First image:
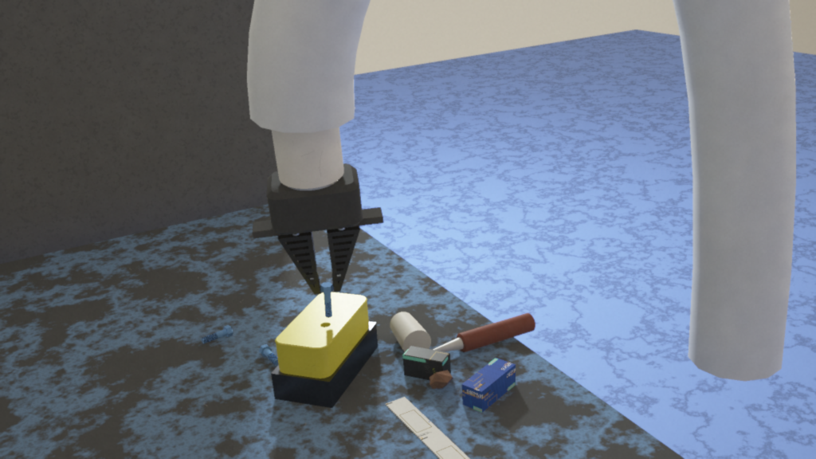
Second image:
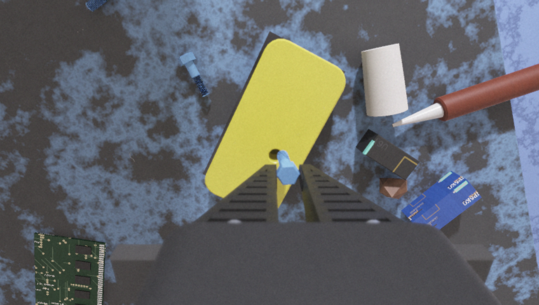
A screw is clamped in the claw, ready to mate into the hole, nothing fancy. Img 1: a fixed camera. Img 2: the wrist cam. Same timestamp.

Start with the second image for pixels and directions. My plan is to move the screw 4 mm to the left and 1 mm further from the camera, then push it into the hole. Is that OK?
No. Swing the screw's tail end 2° nearer to the camera, pivoting on its tip. Then make that move, and slide it straight in.
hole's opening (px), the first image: [325, 324]
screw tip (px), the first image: [328, 316]
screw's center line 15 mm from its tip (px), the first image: [327, 299]
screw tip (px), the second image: [282, 155]
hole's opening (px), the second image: [275, 155]
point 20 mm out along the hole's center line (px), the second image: [277, 167]
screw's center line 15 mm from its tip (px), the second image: [285, 165]
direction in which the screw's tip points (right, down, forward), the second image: [-0.05, -0.30, 0.95]
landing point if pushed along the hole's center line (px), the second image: [281, 152]
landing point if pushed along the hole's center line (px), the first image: [329, 323]
